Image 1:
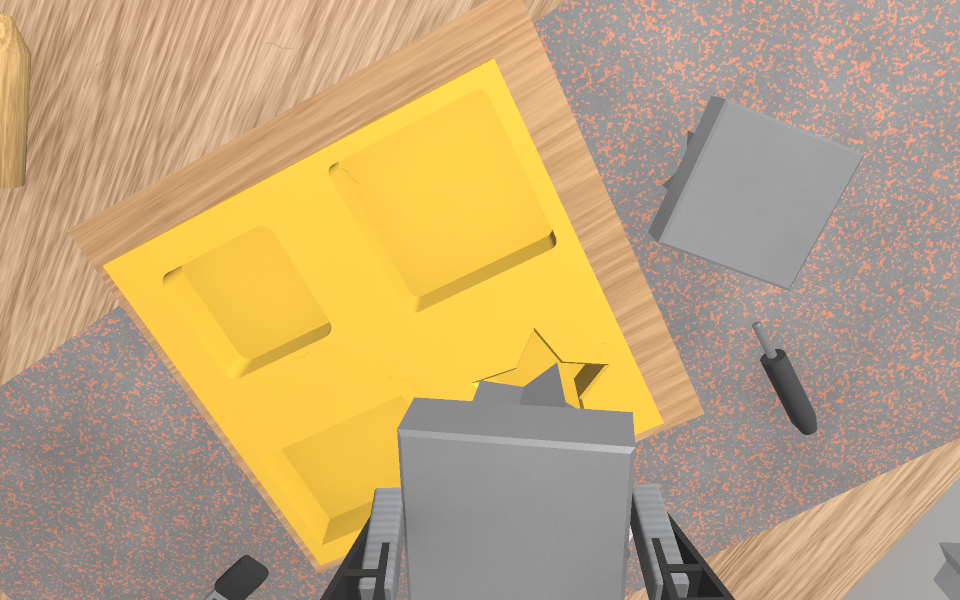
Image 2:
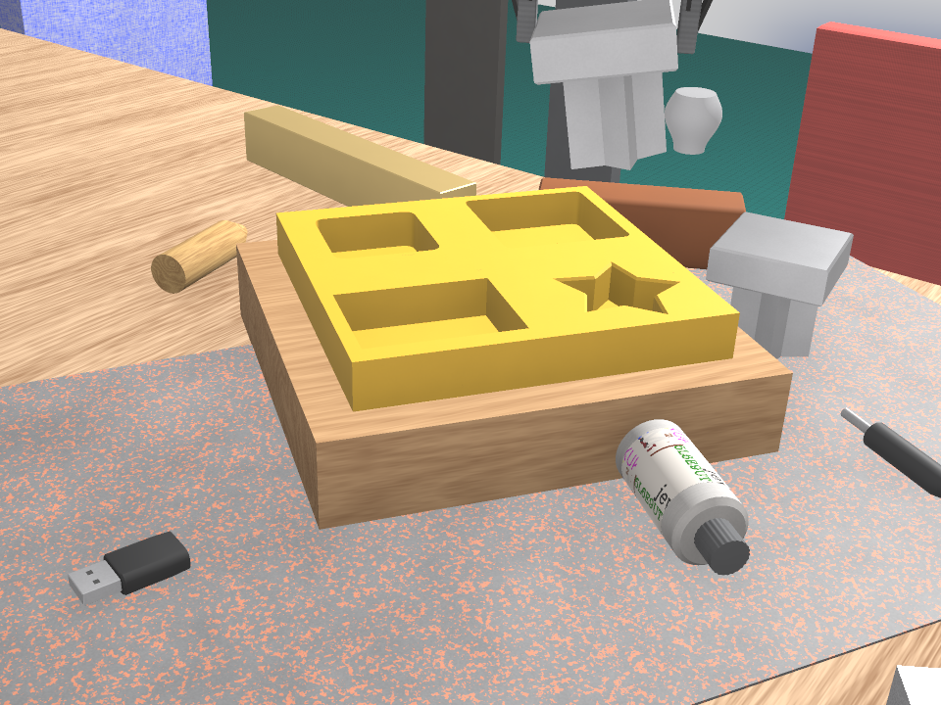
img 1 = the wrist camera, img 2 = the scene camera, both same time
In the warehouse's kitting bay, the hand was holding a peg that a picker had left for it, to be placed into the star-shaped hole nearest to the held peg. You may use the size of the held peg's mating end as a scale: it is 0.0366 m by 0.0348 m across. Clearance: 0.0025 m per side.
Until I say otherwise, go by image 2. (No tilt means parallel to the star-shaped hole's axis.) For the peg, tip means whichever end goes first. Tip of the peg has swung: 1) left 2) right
2

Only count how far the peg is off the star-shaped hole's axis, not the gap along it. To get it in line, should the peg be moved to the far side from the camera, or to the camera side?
To the camera side, 16.9 mm.

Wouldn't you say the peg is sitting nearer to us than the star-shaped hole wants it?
No

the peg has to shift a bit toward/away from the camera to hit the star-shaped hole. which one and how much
toward, 16.9 mm

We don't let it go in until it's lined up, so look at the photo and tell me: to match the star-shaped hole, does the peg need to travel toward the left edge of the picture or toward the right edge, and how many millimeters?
Toward the right edge, 6.7 mm

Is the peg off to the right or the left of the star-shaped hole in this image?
The left

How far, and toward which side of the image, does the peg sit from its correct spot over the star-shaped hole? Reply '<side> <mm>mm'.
left 6.7mm
